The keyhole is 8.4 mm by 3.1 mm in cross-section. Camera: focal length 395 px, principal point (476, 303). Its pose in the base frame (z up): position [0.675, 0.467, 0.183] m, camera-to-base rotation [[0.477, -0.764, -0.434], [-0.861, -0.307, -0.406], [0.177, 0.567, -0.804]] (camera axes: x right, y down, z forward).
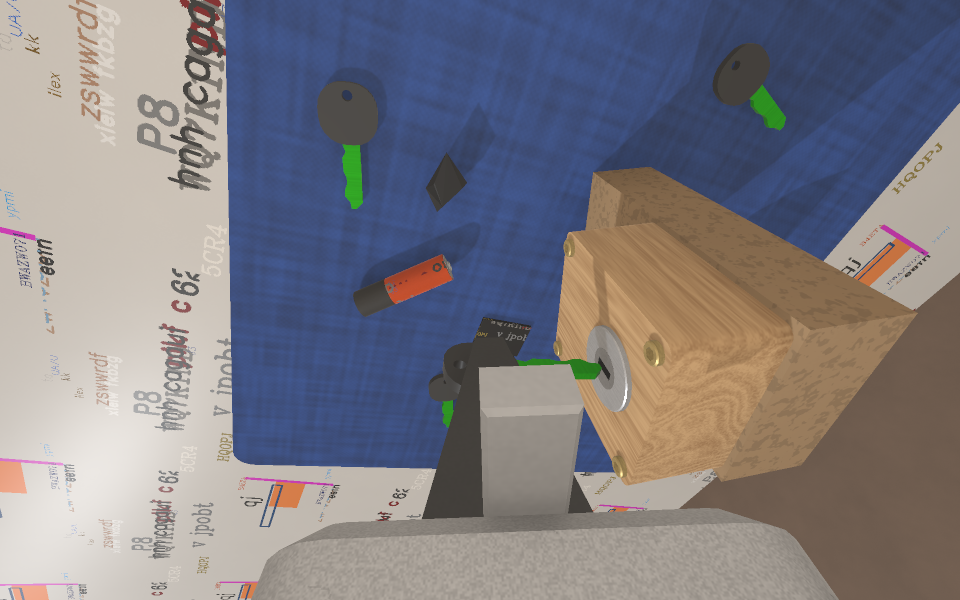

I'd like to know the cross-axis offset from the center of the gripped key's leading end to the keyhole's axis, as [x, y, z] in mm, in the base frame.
[-0.3, -0.2, 0.0]

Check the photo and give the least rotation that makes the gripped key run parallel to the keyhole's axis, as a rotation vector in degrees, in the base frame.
[1, 0, 11]

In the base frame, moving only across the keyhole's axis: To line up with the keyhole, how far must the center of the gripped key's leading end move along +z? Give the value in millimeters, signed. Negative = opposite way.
0.0

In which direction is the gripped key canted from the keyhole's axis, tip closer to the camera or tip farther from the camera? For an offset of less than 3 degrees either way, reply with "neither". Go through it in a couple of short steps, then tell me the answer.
If it were straight, the gripped key would be seen about 67° from end-on
It's seen about 60° from end-on
Its rear end leans 67 - 60 = 7° closer to the camera, so its tip points farther from the camera
Answer: farther

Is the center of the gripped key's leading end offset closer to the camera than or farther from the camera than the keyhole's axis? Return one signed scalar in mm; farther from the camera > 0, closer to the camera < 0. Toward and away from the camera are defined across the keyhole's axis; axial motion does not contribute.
-0.2

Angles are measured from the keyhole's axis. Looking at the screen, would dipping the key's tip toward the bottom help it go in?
No

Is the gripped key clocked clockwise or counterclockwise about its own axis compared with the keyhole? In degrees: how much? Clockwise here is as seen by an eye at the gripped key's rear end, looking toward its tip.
counterclockwise, 5 degrees

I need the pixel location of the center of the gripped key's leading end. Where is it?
(599, 368)

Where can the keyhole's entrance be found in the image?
(604, 368)

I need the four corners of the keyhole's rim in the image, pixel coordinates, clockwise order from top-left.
(599, 356), (610, 374), (609, 381), (597, 362)

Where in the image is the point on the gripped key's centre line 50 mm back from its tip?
(446, 369)

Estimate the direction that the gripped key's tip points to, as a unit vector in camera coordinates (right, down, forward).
[0.97, 0.03, 0.23]

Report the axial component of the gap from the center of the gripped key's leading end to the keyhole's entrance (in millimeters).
1.7 mm

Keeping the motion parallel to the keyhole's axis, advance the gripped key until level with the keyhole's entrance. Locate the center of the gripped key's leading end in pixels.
(604, 367)

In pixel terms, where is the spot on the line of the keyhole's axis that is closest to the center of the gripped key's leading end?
(599, 369)
